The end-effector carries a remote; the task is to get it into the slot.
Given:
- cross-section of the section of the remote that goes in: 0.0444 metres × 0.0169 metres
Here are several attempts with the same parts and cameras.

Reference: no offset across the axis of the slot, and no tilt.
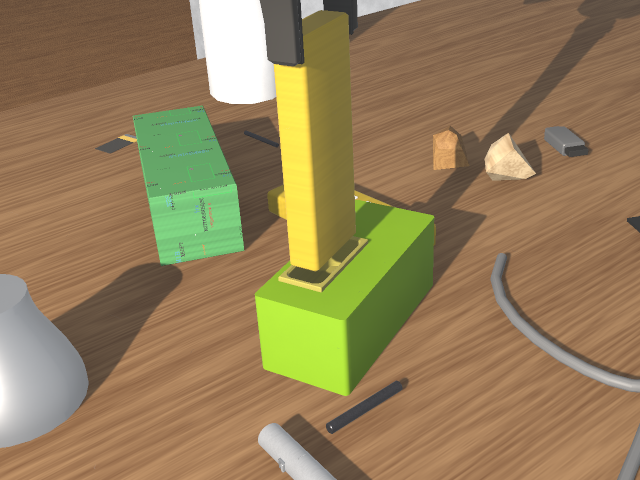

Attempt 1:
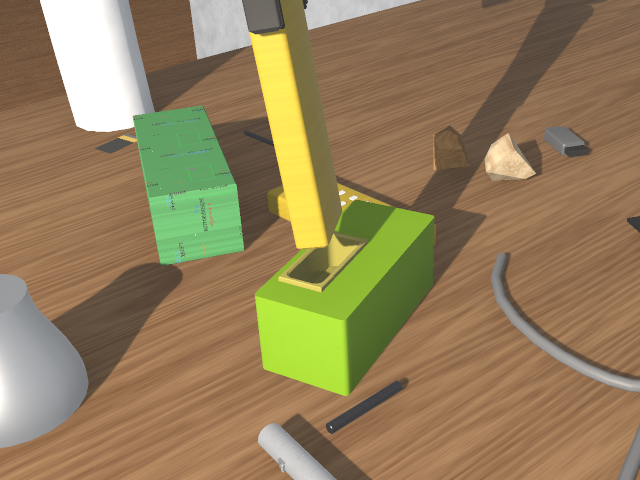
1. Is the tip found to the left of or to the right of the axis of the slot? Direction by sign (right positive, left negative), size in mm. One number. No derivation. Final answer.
-1.3

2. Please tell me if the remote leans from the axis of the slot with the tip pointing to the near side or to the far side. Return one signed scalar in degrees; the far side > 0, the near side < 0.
-6

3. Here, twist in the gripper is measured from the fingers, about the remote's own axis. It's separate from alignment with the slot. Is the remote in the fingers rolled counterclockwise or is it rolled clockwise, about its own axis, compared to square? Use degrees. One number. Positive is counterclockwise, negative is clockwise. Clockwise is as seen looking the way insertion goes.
0

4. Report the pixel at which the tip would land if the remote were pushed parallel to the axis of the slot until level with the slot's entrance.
(322, 257)

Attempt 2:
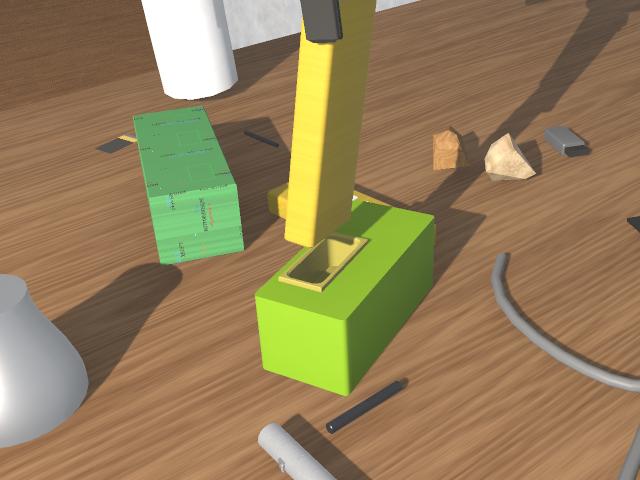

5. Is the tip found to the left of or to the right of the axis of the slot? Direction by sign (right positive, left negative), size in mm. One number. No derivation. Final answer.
-2.6

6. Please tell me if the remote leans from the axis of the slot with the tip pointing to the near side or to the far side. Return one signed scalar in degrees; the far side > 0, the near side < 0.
-3

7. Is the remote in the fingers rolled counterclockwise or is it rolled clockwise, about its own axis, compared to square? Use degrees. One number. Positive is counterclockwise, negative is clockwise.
-11

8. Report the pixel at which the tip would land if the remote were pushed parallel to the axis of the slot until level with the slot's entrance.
(319, 254)

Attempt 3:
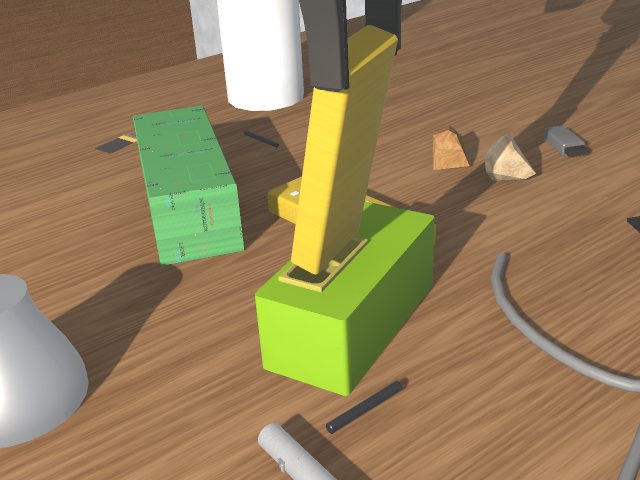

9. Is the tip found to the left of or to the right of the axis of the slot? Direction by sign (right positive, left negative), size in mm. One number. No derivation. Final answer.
+0.6

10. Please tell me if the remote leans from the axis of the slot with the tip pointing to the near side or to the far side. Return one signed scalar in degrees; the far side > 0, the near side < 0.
+12

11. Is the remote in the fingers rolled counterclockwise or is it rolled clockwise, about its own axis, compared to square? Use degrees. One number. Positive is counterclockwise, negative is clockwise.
-2

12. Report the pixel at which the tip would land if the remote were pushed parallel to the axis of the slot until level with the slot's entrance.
(325, 253)

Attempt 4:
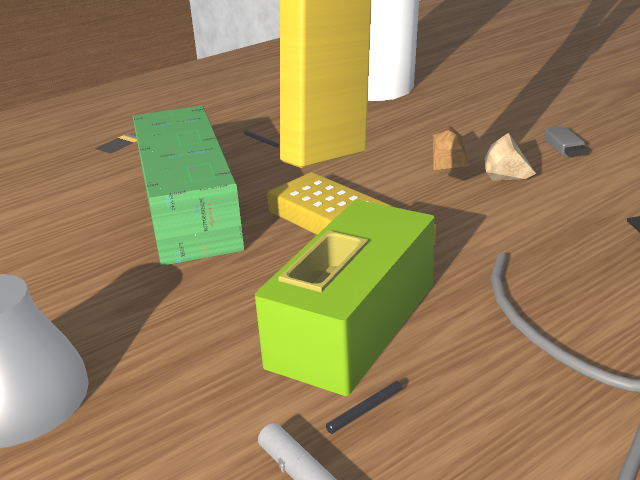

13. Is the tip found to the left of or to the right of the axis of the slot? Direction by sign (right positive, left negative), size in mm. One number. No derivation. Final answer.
+2.5

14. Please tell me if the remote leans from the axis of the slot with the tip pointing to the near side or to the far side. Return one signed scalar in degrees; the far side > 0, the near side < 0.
-8

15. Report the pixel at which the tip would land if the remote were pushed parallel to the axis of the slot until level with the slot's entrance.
(329, 258)

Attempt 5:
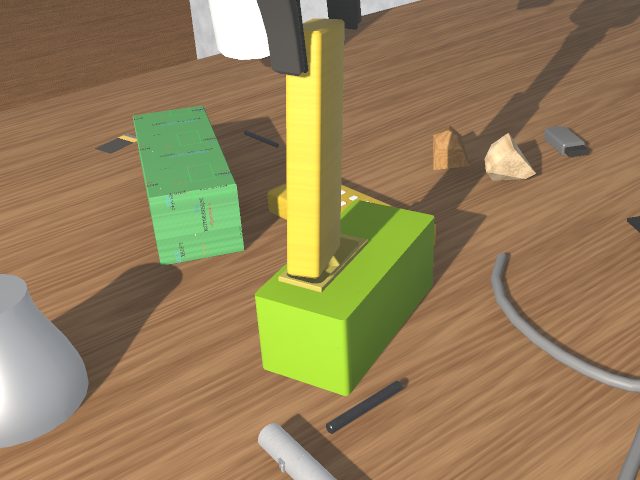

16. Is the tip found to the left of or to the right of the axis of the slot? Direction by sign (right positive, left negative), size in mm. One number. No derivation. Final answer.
-5.4

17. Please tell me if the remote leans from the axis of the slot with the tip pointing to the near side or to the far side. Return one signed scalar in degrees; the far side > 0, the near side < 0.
-8

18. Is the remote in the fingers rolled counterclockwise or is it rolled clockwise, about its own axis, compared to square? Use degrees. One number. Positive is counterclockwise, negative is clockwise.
+14

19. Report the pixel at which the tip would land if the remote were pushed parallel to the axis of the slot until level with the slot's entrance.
(315, 265)

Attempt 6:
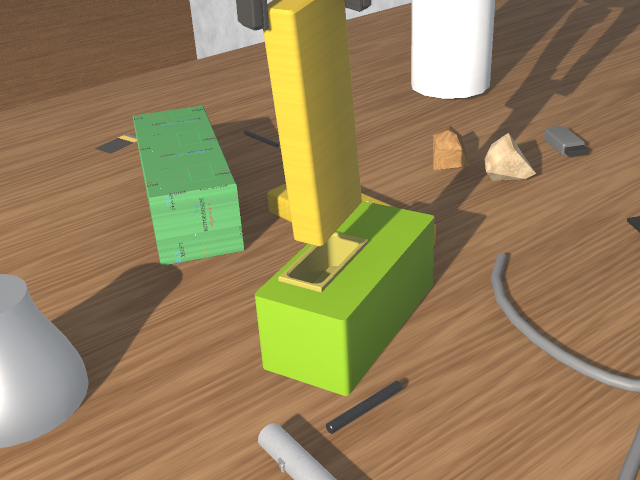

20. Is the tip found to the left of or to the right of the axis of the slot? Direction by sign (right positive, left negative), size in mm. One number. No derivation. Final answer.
+3.4

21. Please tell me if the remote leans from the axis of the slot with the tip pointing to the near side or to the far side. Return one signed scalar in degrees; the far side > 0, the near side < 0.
+5

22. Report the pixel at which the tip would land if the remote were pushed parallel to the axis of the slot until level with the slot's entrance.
(331, 259)

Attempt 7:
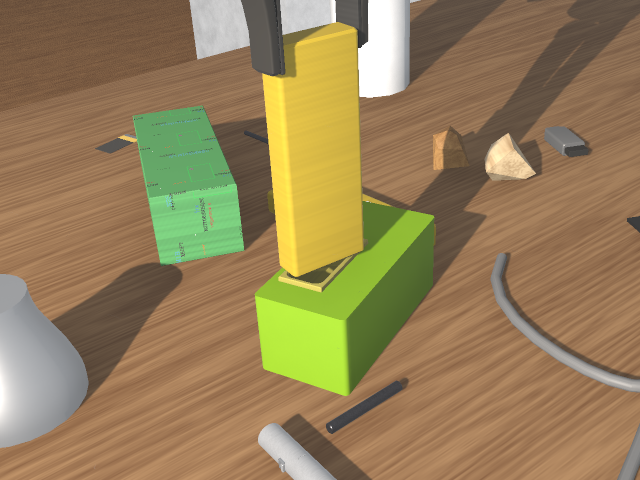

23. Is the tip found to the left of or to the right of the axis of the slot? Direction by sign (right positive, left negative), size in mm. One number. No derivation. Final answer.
-1.2

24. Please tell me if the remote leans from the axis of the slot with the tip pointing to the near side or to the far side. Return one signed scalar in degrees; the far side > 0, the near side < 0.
0

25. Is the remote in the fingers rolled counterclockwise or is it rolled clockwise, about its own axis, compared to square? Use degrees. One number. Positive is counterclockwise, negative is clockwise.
-10

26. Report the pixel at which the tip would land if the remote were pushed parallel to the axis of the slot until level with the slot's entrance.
(322, 259)
